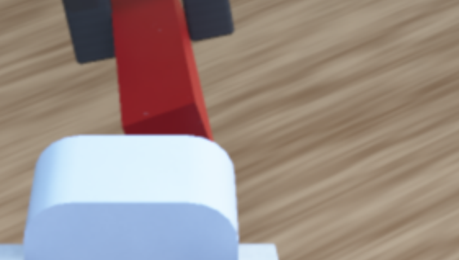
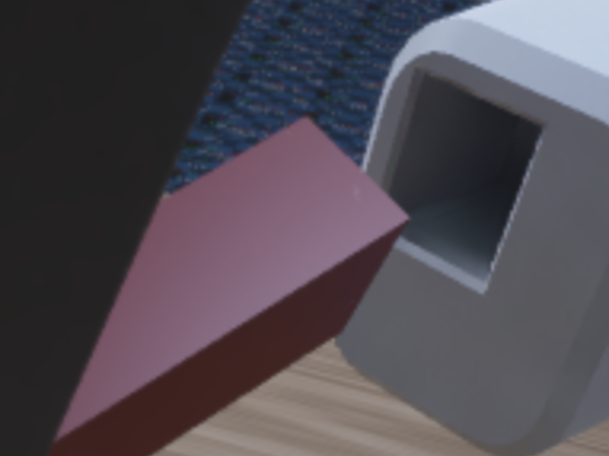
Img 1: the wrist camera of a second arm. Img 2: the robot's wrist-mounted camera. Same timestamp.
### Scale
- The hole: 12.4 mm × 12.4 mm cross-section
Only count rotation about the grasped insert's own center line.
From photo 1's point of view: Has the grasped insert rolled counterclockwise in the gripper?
yes
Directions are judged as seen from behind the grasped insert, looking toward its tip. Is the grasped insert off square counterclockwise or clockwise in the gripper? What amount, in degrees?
clockwise, 8°
